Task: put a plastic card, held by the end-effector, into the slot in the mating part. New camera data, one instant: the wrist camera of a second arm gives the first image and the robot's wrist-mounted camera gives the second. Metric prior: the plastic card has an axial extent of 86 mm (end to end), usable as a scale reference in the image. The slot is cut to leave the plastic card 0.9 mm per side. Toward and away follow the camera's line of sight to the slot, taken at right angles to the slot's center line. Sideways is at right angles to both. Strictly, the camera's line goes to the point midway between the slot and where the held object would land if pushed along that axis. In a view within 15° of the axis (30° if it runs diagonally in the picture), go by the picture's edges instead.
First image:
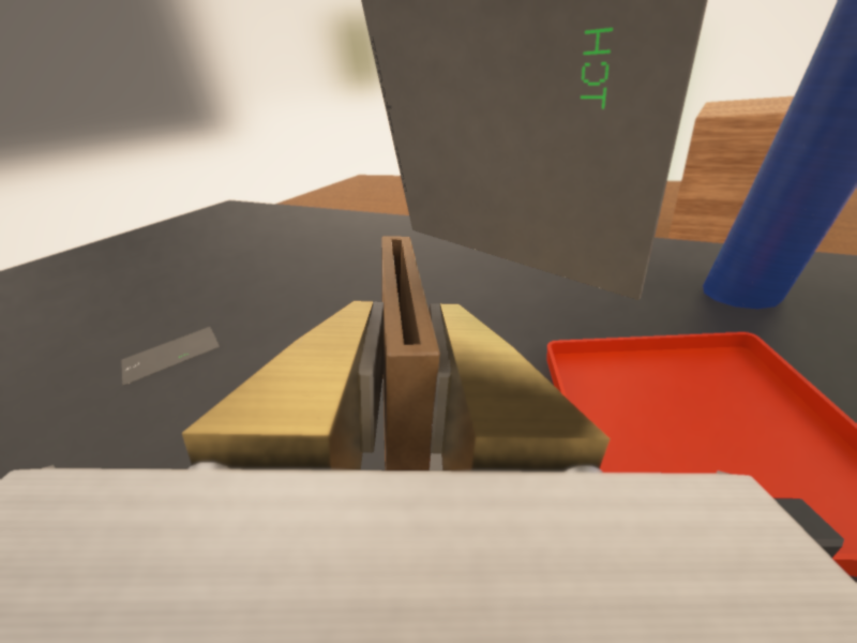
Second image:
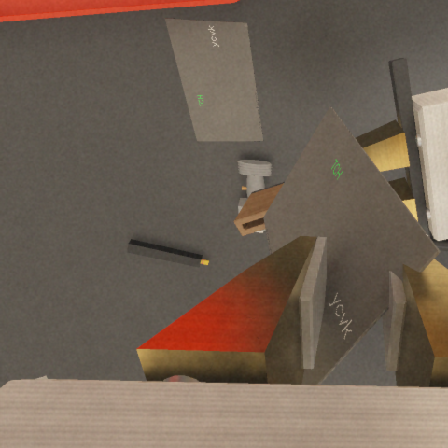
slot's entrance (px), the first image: (402, 276)
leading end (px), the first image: (503, 257)
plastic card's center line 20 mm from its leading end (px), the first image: (497, 158)
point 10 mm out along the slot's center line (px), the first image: (403, 232)
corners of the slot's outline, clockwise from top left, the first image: (391, 238), (401, 238), (421, 343), (403, 344)
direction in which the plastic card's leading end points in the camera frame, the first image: [0.18, 0.75, 0.64]
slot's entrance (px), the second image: (300, 208)
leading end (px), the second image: (295, 166)
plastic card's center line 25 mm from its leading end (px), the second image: (306, 198)
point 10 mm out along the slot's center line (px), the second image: (298, 217)
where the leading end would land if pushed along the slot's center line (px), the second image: (296, 161)
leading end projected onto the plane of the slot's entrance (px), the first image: (498, 289)

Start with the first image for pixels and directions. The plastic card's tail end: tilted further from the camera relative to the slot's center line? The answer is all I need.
no

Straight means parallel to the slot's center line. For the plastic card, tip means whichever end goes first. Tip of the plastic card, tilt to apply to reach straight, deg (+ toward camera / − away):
13°

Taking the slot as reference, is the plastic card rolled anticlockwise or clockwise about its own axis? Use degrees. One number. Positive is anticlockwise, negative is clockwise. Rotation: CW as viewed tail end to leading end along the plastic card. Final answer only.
38

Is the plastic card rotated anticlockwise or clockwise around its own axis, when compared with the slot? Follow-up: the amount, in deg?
38 degrees anticlockwise

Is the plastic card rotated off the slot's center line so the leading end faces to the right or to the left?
right

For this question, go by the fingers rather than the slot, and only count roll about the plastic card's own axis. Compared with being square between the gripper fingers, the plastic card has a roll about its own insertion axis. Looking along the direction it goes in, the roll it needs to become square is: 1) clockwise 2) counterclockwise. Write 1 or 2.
2

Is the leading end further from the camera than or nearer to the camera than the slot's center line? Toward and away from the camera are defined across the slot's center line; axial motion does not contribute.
nearer

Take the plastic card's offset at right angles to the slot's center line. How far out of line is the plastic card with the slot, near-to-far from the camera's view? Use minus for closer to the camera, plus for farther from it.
-2.4 mm

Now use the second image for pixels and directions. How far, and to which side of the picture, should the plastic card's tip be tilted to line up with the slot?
17° to the right
